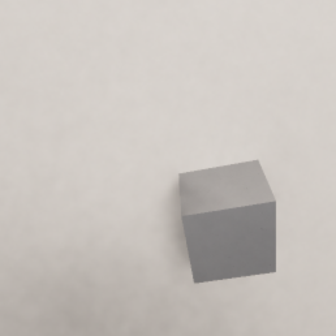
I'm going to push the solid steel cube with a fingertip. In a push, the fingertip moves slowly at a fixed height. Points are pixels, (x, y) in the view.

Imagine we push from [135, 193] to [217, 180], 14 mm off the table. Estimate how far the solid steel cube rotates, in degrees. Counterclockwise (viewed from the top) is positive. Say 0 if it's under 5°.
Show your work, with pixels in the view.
In the view, it goes mostly right.
The center of mass is at [226, 221]. Projected to the push's height, it's at [223, 211].
The push's line passes above the center of mass.
Pushing right, above the center of mass, turns it clockwise.
Answer: -45
